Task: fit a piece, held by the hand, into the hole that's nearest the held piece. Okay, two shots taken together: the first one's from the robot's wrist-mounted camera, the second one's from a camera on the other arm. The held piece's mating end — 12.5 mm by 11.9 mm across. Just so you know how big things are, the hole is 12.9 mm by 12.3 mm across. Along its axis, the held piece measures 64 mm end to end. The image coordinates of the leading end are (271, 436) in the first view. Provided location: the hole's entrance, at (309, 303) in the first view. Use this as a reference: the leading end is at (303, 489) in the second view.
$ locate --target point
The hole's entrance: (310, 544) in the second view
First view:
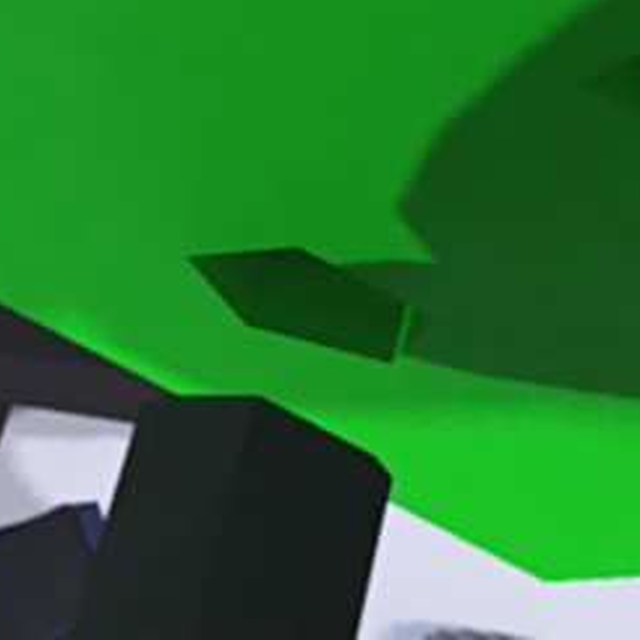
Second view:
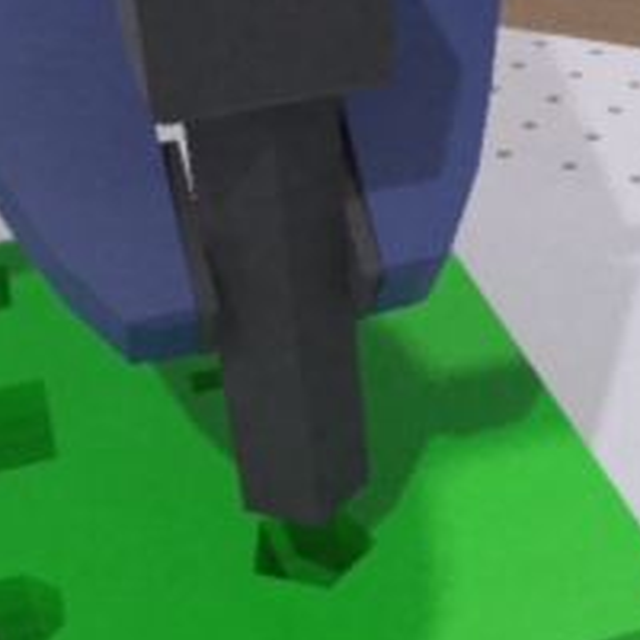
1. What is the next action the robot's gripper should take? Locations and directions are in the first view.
It's lined up and straight, so guide it straight in.
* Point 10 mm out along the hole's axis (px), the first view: (261, 488)
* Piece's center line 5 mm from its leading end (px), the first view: (245, 533)
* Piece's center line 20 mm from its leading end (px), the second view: (280, 317)
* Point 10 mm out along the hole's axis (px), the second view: (301, 467)
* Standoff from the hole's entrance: 7.3 mm
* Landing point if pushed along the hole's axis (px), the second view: (310, 545)
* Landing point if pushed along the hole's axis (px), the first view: (306, 302)
